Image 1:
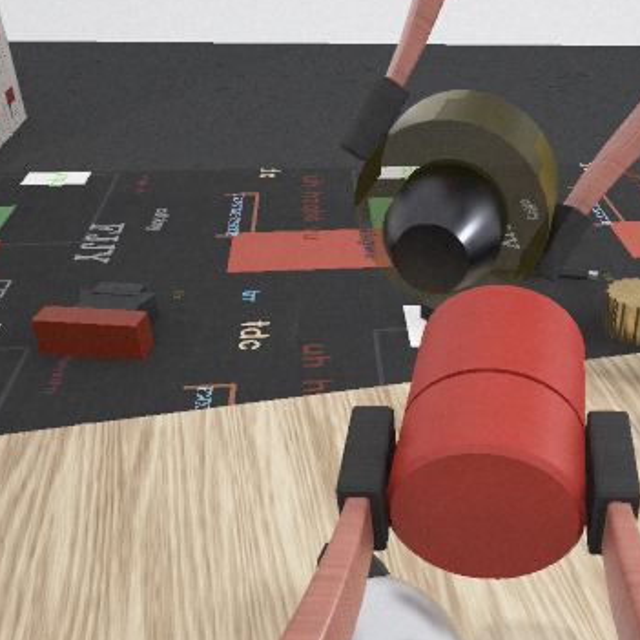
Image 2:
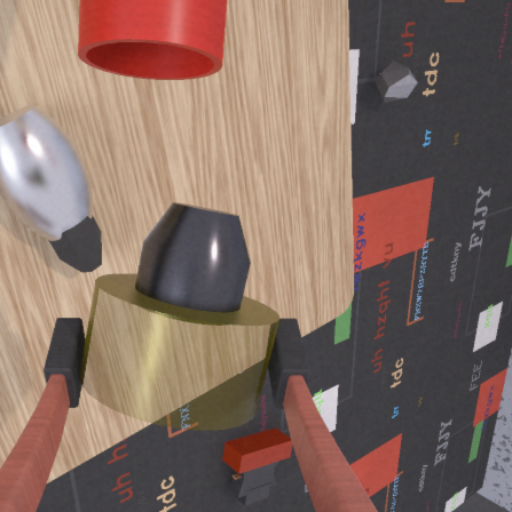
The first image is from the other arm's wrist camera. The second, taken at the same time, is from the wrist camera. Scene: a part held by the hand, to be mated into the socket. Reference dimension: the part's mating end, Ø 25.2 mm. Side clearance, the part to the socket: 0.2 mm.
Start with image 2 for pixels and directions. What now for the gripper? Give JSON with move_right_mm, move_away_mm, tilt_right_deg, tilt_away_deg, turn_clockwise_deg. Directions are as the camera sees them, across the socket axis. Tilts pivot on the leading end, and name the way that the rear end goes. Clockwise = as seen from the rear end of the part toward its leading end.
{"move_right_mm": -13.7, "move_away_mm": -8.8, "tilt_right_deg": 7, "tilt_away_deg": -3, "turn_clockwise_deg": 0}
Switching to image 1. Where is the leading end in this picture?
[430, 259]
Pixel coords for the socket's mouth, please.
[502, 354]
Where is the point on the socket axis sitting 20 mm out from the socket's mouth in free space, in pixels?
[509, 290]
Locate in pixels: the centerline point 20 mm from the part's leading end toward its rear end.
[449, 220]
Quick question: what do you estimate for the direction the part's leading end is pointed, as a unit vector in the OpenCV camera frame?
[-0.15, 0.55, -0.82]
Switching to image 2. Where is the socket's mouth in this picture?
[150, 62]
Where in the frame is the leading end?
[205, 208]
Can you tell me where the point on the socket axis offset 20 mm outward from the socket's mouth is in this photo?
[145, 164]
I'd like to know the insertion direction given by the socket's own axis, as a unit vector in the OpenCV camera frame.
[0.06, -0.98, -0.18]
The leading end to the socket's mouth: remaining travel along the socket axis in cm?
2.81 cm
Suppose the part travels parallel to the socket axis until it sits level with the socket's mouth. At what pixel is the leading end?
[215, 77]
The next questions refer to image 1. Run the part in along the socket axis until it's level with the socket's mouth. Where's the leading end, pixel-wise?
[409, 345]
